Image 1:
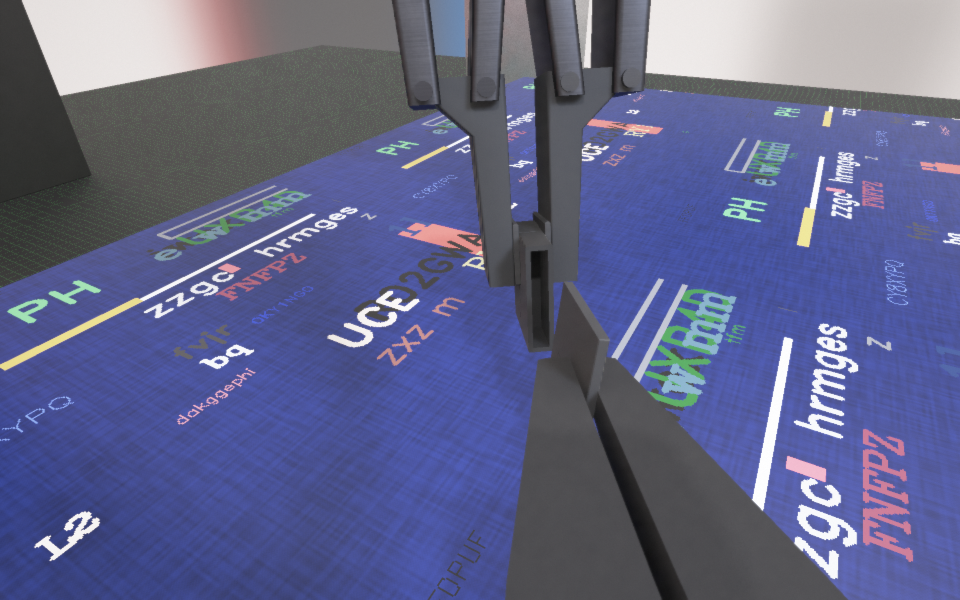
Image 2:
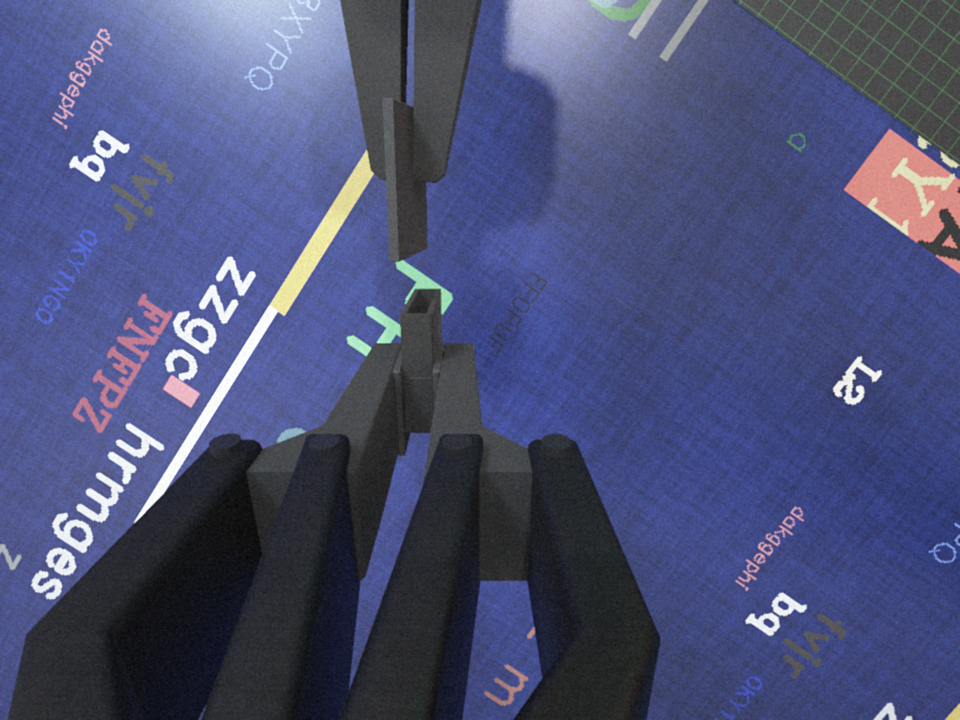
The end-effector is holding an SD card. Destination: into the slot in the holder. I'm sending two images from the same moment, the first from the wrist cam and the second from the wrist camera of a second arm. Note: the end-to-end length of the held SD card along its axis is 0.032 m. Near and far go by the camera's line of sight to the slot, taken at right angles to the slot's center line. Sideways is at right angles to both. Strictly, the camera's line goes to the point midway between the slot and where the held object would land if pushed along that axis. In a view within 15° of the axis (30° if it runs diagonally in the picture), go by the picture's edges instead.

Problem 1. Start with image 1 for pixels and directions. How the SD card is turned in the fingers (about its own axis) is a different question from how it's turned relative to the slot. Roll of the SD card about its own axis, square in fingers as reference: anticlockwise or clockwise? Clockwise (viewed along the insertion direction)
clockwise
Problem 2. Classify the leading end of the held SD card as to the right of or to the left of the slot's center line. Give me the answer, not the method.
right
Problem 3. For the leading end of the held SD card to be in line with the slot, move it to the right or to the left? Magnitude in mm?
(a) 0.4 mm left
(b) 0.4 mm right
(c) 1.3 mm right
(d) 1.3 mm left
d
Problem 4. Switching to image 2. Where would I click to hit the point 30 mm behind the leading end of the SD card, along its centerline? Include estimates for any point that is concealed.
(405, 115)
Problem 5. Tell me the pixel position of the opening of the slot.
(422, 300)
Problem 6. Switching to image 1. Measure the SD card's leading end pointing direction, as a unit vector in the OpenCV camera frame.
[-0.06, -0.35, 0.93]
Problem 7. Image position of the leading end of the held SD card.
(559, 328)
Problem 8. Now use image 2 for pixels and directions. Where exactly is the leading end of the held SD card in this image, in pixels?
(410, 254)
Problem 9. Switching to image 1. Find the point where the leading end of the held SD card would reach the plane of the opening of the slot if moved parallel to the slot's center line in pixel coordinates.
(551, 313)
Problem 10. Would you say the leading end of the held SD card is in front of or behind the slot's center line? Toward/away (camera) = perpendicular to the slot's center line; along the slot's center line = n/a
behind
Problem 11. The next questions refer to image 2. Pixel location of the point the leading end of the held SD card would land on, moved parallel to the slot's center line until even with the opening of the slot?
(412, 297)
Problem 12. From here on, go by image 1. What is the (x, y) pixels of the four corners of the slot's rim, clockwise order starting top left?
(530, 251), (548, 250), (549, 346), (533, 348)
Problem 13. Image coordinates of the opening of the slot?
(540, 300)
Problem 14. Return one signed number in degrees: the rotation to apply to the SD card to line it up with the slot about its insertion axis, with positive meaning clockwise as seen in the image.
-10
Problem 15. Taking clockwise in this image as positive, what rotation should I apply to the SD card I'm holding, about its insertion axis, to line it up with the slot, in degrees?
-10°
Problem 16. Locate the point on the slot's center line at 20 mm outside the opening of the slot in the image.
(555, 332)
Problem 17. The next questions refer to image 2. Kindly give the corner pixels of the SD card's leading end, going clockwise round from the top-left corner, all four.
(389, 262), (419, 248), (427, 248), (398, 262)
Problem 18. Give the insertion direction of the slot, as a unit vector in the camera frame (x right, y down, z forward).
[0.00, 0.95, 0.32]
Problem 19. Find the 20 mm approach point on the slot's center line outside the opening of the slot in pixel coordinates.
(419, 212)
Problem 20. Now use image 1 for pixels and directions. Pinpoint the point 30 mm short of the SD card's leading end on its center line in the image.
(589, 392)
